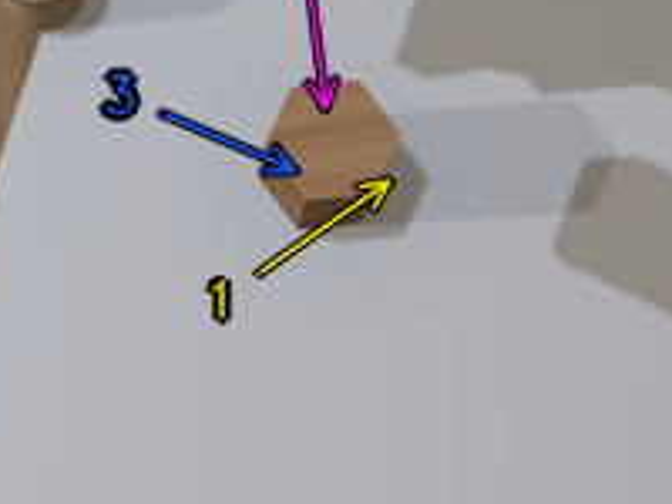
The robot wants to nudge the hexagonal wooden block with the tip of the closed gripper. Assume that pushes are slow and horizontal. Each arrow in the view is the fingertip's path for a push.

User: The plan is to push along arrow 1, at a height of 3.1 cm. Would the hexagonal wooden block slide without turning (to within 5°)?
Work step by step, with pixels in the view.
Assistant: The push goes from (259, 273) to (388, 182).
In the view, it goes mostly right.
The center of mass is at (327, 156). Projected to the push's height, it's at (331, 143).
The push's line passes below the center of mass.
Pushing right, below the center of mass, turns it counterclockwise.
Answer: No.
